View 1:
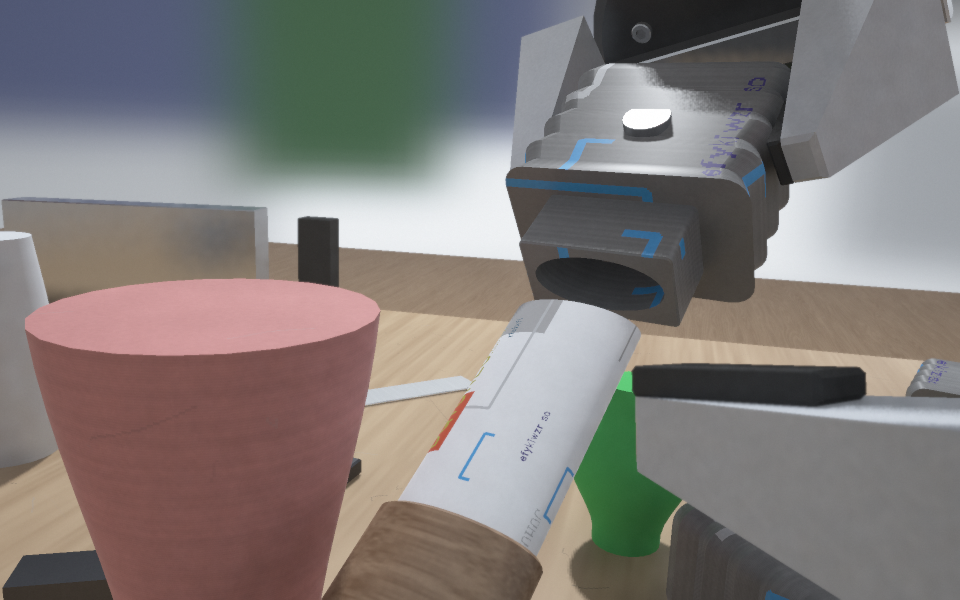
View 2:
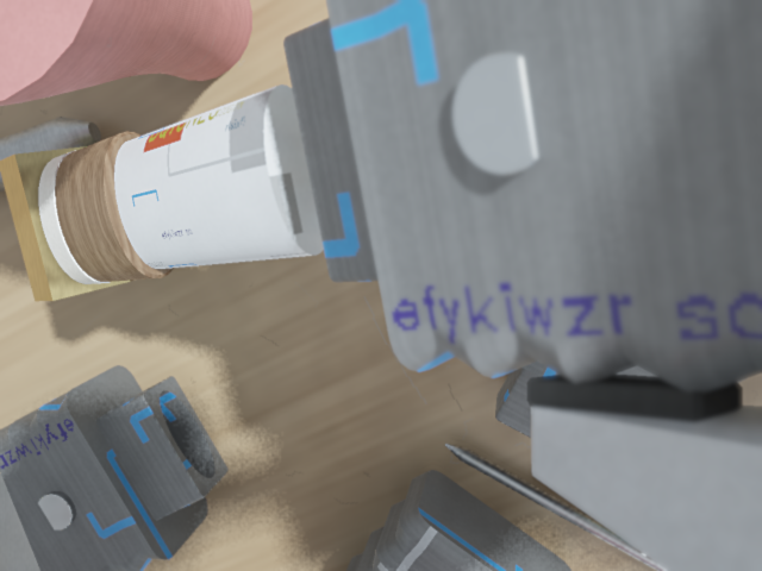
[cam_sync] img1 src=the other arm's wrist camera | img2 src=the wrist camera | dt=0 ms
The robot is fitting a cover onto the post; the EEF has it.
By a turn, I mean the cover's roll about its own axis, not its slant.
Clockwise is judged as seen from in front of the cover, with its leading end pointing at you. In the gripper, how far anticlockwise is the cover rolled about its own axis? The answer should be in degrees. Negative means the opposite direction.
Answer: -15
